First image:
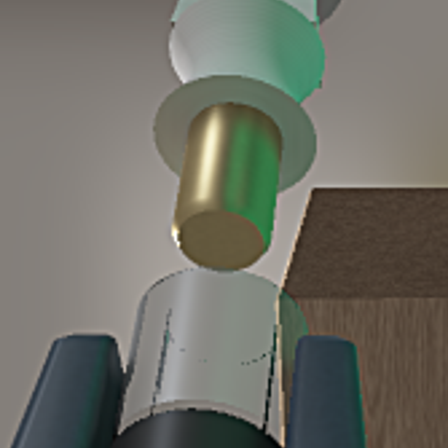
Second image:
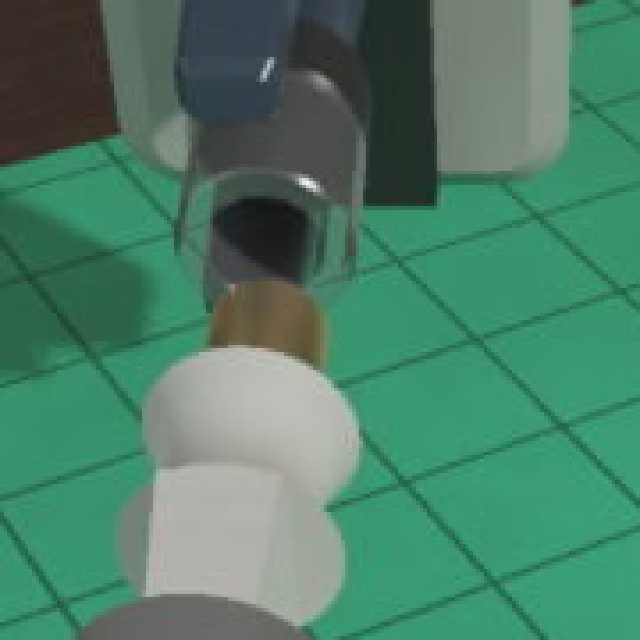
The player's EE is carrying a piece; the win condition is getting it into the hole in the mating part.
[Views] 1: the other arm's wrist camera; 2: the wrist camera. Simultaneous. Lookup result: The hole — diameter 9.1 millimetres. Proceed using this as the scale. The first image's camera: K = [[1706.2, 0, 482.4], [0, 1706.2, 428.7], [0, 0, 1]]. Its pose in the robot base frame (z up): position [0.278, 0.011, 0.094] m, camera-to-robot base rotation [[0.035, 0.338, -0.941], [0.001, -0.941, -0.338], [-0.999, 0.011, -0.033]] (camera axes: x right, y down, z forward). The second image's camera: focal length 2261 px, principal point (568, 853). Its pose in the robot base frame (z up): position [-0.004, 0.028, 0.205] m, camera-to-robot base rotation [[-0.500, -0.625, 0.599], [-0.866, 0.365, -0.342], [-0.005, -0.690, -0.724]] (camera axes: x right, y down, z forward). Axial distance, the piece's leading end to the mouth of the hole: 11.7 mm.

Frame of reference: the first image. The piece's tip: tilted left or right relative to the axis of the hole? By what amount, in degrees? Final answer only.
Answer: 0°
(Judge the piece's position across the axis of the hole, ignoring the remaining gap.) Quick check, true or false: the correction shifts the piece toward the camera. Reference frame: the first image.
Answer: True
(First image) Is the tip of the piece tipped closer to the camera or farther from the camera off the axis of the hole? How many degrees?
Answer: Farther, 1°
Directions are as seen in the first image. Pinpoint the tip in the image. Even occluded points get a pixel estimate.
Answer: (220, 241)
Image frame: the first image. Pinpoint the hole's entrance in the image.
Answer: (222, 325)
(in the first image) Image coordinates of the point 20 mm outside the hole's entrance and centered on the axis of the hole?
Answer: (245, 166)
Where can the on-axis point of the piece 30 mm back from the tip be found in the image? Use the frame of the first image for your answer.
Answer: (251, 28)
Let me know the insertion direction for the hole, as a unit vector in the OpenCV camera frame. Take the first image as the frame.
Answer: [0.00, 0.76, -0.65]
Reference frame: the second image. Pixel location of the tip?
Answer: (271, 322)
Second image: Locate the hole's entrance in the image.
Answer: (265, 250)
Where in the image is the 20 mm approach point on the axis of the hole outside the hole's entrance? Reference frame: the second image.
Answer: (242, 410)
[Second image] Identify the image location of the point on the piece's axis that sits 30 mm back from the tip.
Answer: (223, 597)
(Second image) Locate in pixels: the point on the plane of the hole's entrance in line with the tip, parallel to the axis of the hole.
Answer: (283, 232)
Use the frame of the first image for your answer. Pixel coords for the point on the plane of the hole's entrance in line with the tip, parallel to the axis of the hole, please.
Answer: (206, 338)
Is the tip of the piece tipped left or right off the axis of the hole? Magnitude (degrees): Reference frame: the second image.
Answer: Right, 1°
